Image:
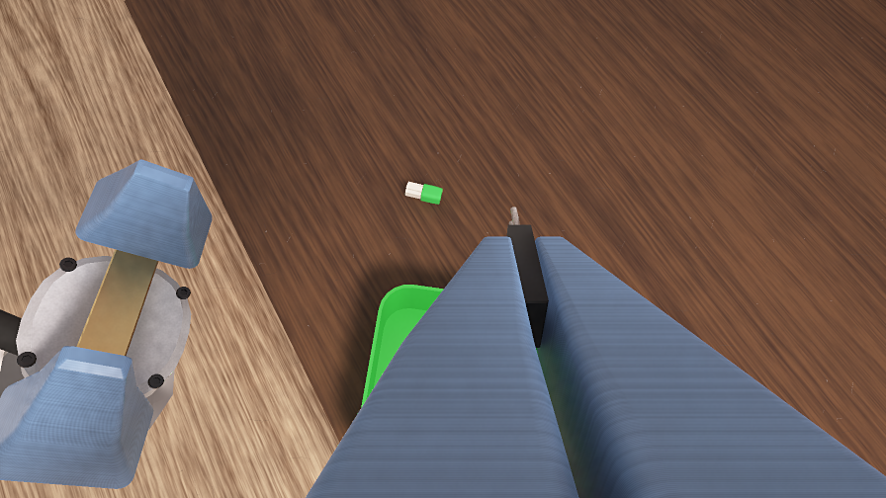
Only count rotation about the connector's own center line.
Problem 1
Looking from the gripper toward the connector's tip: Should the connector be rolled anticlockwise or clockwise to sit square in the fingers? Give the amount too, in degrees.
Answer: 0 degrees
